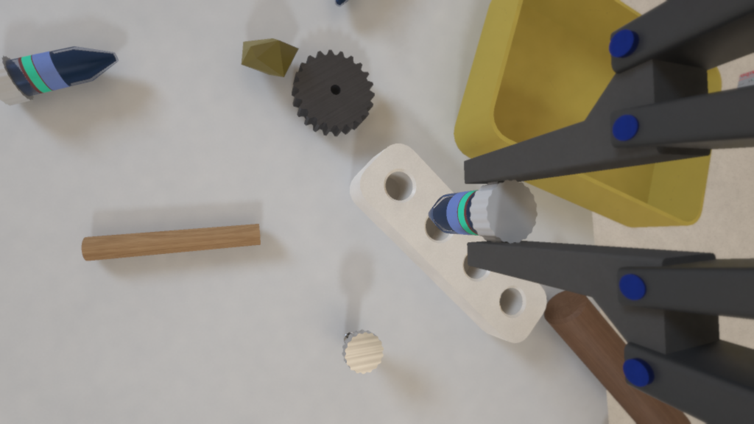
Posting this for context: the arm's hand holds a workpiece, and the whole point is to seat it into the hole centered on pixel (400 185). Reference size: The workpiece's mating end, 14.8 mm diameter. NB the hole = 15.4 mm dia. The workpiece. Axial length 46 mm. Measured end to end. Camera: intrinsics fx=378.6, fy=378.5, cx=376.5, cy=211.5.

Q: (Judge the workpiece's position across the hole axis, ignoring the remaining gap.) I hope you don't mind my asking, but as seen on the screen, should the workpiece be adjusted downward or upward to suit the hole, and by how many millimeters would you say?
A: Upward, 16 mm

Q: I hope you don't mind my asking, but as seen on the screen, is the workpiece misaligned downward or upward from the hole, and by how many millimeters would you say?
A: Downward, 16 mm

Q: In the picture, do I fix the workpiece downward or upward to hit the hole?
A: Fix it upward in the picture.

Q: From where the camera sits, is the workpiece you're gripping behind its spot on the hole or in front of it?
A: In front

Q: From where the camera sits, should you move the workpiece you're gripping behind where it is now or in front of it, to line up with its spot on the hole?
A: Behind

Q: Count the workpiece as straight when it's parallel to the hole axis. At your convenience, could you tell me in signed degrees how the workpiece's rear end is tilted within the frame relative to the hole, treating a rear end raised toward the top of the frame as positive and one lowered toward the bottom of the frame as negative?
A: -4°

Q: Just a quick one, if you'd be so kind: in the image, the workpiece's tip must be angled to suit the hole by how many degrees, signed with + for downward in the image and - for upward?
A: +4°

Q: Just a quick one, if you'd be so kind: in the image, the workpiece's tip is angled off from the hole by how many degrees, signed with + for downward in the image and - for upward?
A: -4°

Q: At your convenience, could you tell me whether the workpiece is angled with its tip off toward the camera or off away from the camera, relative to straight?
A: Toward
